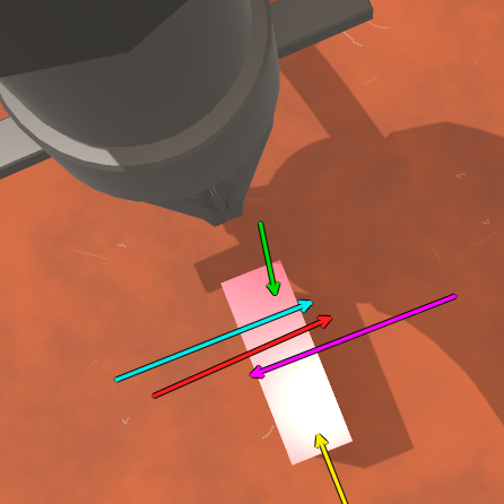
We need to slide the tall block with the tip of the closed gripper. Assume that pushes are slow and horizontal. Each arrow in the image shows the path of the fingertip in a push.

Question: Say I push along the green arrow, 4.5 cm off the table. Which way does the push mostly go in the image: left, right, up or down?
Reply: down

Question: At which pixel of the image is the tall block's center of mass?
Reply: (291, 367)

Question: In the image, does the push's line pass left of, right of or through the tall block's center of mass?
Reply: Through it

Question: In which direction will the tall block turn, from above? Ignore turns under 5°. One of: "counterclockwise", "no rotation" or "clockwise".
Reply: no rotation
